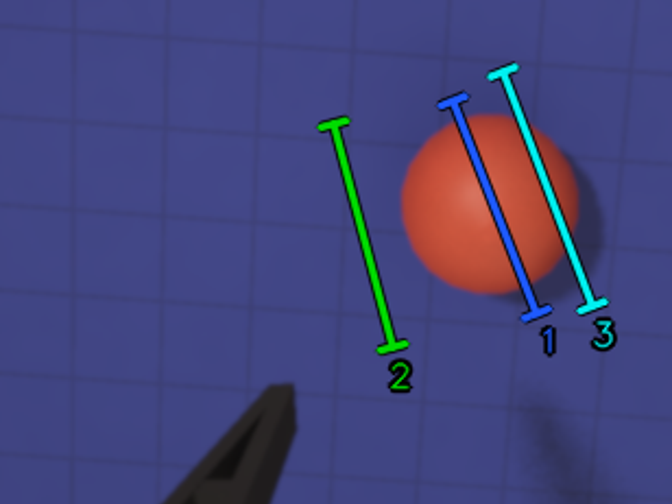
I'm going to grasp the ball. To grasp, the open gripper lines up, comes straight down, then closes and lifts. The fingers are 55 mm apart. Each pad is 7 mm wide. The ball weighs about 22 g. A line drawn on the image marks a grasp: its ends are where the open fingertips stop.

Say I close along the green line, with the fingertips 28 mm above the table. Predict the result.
The fingers miss it, and close on air.
